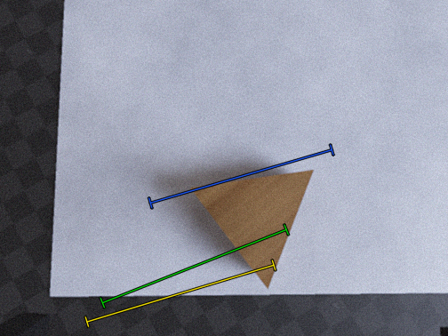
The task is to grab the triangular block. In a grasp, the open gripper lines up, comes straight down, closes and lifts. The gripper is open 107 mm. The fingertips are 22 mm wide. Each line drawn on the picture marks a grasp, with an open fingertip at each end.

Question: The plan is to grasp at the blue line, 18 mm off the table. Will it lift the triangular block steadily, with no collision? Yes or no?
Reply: Yes
